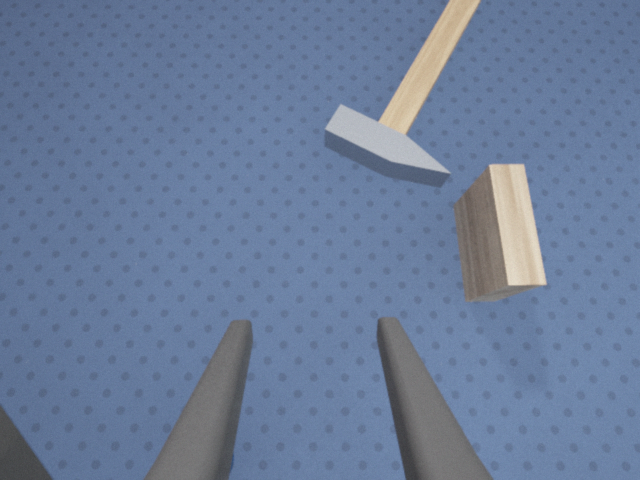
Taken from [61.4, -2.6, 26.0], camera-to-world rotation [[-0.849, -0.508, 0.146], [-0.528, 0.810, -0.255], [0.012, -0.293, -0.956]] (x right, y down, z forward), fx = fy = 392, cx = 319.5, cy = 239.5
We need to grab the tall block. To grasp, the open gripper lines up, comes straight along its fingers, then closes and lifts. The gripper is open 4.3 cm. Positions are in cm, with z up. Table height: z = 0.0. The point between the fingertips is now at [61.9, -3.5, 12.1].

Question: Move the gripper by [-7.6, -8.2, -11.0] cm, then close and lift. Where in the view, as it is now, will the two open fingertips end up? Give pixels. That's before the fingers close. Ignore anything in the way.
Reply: [450, 296] and [517, 295]

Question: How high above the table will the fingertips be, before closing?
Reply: 1.1 cm

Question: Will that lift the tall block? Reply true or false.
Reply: true

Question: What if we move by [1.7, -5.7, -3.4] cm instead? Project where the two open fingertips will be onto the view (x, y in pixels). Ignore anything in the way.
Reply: [302, 210] and [393, 209]

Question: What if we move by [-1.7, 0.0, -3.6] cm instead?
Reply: [298, 358] and [399, 356]

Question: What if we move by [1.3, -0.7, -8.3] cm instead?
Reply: [263, 318] and [340, 317]

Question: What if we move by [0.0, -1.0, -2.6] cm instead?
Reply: [276, 313] and [379, 311]

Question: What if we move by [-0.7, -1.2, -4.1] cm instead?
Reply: [294, 322] and [389, 320]

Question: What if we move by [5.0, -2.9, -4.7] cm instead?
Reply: [216, 231] and [303, 230]

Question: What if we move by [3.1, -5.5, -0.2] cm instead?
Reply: [267, 168] and [375, 167]

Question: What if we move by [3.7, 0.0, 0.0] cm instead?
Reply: [166, 273] and [286, 272]
